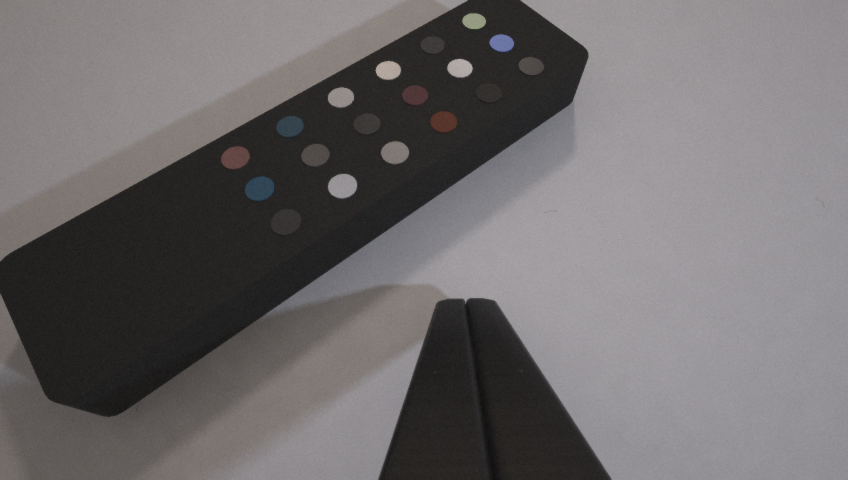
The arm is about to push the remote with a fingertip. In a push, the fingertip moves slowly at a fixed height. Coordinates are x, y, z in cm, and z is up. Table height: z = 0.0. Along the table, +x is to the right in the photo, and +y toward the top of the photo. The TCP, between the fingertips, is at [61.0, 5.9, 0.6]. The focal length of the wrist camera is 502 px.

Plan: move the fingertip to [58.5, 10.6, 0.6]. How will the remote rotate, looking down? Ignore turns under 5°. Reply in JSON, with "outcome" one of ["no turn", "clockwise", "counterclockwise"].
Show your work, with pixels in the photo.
The push goes from [465, 307] to [372, 148].
In the photo, it goes mostly up.
The center of mass is at [334, 167]. Projected to the push's height, it's at [335, 171].
The push's line passes right of the center of mass.
Pushing up, right of the center of mass, turns it counterclockwise.
Answer: {"outcome": "counterclockwise"}

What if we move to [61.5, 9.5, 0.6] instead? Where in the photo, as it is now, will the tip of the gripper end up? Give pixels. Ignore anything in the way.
[480, 180]

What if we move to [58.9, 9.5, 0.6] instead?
[382, 181]

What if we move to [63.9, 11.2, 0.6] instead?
[560, 132]

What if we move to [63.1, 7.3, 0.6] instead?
[551, 255]
